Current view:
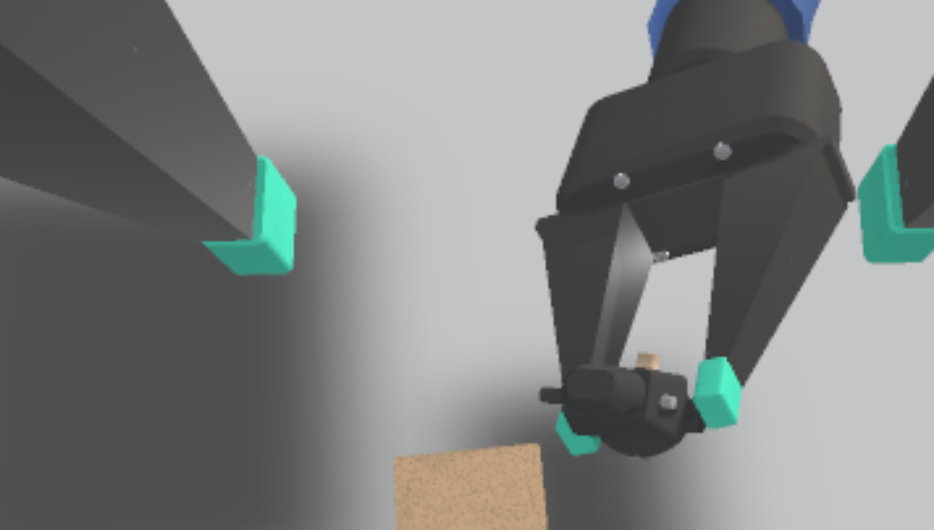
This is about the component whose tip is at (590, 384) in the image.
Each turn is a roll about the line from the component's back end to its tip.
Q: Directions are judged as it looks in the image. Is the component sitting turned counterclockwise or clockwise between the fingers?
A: clockwise

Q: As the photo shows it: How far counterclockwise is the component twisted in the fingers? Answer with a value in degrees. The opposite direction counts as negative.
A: -14.6

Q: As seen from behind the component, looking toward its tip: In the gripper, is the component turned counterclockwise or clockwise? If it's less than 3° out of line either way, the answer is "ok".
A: counterclockwise

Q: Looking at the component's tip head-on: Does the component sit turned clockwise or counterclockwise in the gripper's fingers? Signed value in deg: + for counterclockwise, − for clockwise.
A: -14.6

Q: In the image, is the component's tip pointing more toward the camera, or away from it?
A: toward
